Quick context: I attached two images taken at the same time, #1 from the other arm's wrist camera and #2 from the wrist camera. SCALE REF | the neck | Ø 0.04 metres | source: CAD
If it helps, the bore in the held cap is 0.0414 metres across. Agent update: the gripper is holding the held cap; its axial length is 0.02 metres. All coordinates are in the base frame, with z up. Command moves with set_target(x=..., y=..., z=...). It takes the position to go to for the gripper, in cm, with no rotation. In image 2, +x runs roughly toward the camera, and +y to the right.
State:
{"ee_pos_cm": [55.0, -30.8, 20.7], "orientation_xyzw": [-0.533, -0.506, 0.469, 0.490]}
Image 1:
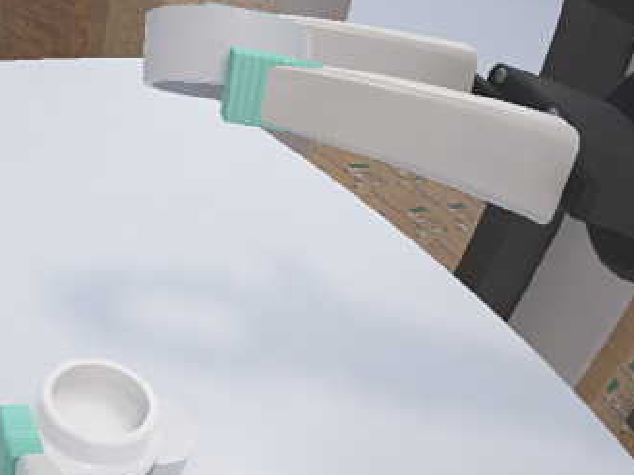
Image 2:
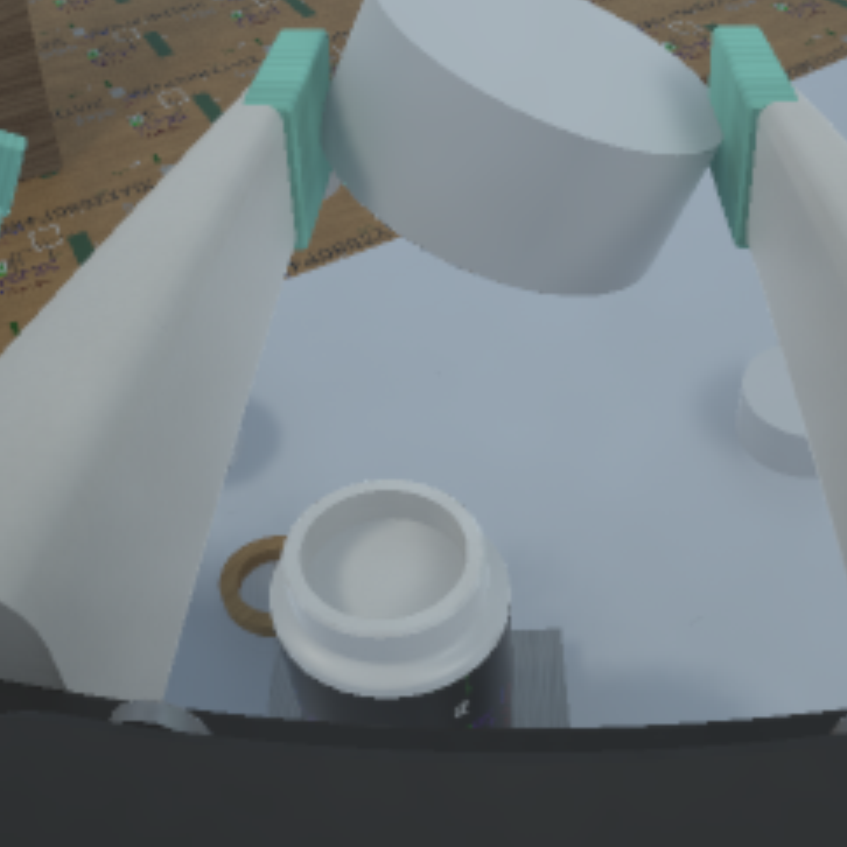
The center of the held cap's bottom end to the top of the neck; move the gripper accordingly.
set_target(x=53.3, y=-33.0, z=10.8)
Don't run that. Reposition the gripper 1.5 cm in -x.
set_target(x=53.5, y=-30.8, z=20.7)
